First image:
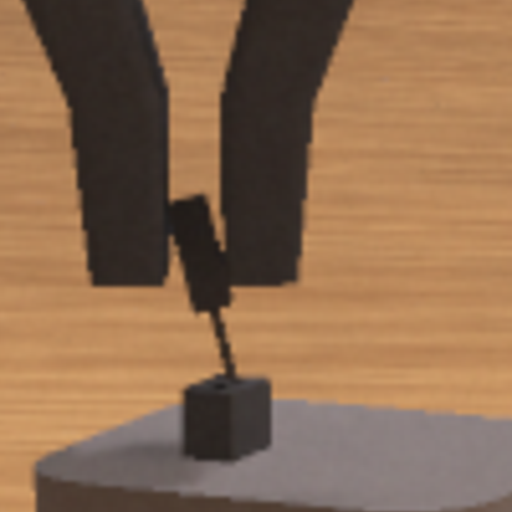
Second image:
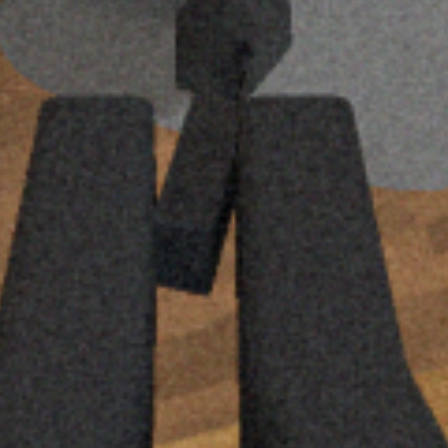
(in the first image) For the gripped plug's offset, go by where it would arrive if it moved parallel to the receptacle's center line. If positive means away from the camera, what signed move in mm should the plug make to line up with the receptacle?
-1.4 mm

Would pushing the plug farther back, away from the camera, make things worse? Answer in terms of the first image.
Yes

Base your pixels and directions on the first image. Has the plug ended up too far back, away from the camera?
Yes

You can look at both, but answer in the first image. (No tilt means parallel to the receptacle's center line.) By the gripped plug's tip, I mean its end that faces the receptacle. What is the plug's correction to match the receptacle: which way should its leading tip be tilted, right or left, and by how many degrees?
Left, 14 degrees

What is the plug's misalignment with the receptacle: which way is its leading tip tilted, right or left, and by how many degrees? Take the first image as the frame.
Right, 14 degrees

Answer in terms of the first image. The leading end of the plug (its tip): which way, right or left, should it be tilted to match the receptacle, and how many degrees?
Left, 14°

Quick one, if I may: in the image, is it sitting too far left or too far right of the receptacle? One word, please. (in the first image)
right

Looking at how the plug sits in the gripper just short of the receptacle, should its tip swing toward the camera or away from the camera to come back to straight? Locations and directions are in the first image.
Its tip should swing 8° away from the camera.

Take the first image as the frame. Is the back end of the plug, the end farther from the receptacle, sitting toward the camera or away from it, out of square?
Away from it

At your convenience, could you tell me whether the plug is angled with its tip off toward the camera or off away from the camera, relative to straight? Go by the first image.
Toward
